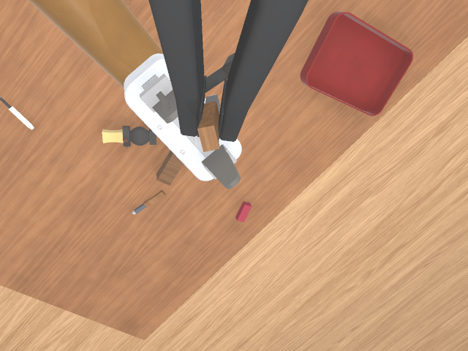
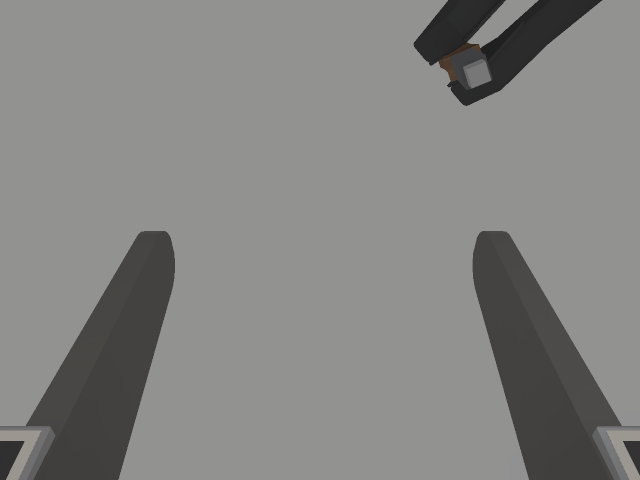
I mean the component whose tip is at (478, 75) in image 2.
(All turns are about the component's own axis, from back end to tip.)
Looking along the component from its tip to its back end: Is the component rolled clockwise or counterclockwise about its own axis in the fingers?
clockwise
